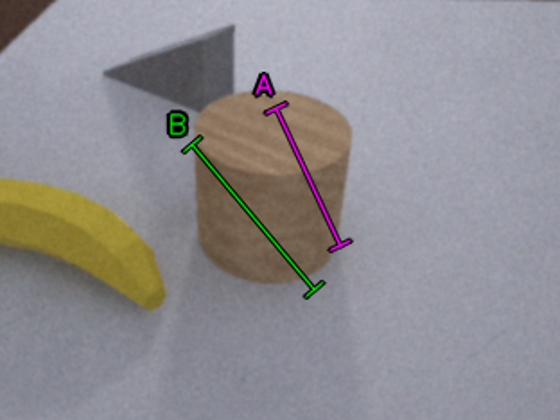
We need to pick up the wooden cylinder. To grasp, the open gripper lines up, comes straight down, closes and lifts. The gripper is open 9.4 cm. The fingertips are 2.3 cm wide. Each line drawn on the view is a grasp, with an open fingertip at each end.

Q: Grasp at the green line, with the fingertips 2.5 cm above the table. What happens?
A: It's held firmly, and lifts cleanly.
